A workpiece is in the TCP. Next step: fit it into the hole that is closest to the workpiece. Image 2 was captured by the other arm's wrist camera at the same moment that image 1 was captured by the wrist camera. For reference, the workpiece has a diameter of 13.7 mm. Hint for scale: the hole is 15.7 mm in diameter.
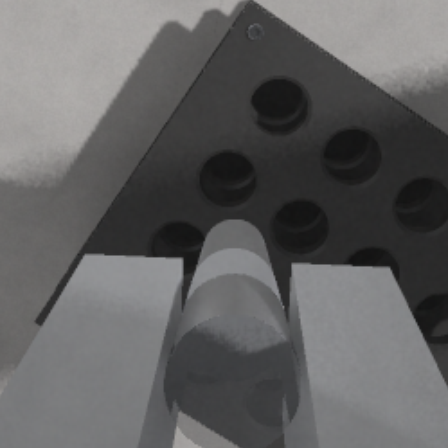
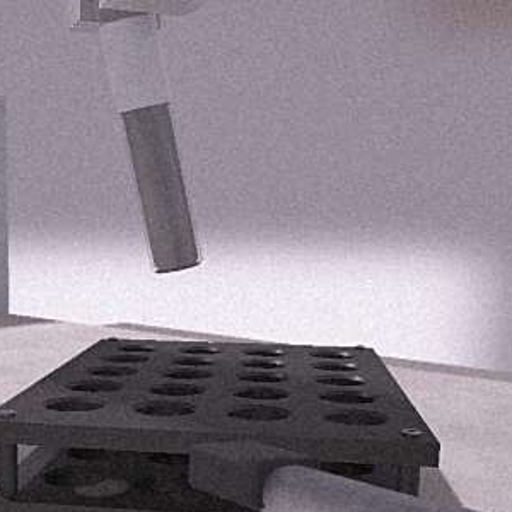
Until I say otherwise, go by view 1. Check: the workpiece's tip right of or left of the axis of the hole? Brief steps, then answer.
Tip at (234, 249), hole at (228, 181)
Gap along the axis ≈ 36.7 mm
Pushed straight in, it lands at (237, 197)
Its miss has a component of 10.6 px right
Scale that way ≈ 3.67 px/mm
Offset = 10.6 / 3.67 = 2.9 mm
Answer: right
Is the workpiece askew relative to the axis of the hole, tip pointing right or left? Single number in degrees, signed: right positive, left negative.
0
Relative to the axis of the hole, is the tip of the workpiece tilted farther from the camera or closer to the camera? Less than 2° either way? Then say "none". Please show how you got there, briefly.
If it were straight, the workpiece would be seen about 23° from end-on
It's seen about 9° from end-on
Its tail end leans 23 - 9 = 14° closer to the camera, so its tip points farther from the camera
Answer: farther
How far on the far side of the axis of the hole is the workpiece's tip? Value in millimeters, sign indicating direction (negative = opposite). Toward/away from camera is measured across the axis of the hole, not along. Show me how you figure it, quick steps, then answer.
View 1: tip at (234, 249), hole at (228, 181)
View 2: tip at (177, 267), hole at (164, 408)
Let g be the gap along the axis, d the offset away from view 1's camera, and s the offset to the right in view 1
s ≈ 2.9 mm
In view 1 it looks 14.8 mm out along the axis: 0.29 g + 0.96 d - 0.03 s = 14.8
In view 2 it looks 36.7 mm out along the axis: 0.97 g + 0.08 d + 0.21 s = 36.7
Solving: g = 36.8 mm, d = 4.4 mm
Answer: +4.4
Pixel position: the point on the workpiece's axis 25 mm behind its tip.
(234, 272)
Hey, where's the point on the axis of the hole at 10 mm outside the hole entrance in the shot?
(226, 192)
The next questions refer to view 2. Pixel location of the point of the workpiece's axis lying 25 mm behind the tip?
(158, 172)
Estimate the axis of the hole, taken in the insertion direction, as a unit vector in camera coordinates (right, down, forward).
[-0.01, 0.99, 0.16]
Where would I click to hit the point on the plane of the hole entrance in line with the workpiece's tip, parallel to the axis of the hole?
(175, 404)
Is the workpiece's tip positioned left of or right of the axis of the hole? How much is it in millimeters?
3.0 mm right
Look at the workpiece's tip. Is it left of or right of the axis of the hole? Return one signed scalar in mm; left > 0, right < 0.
-3.0
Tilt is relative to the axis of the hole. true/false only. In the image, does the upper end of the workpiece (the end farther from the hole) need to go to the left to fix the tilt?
false
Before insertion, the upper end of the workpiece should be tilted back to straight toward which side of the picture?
Right
